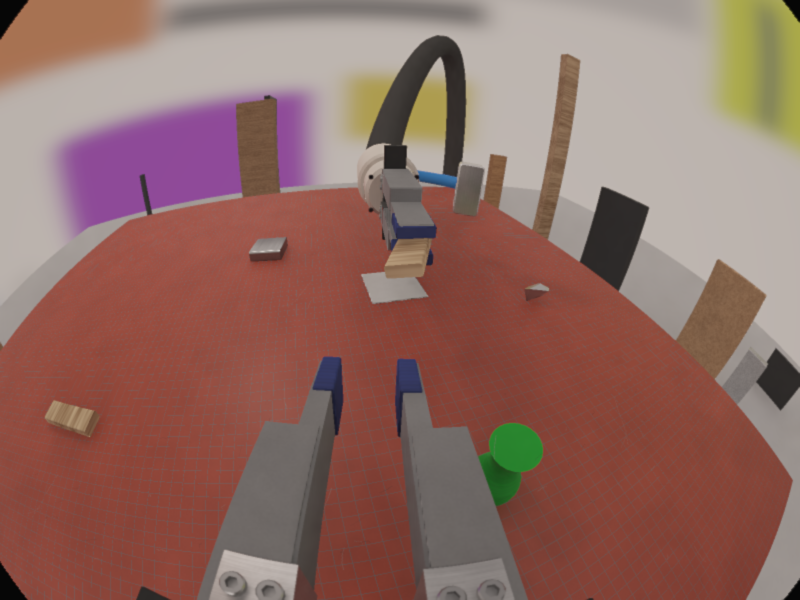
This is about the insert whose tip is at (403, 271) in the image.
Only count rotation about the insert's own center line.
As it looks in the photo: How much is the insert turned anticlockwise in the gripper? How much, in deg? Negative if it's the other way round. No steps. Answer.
13

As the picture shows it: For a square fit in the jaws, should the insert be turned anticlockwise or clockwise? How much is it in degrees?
13° clockwise

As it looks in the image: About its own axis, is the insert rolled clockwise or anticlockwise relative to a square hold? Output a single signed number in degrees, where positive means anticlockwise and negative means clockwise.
13
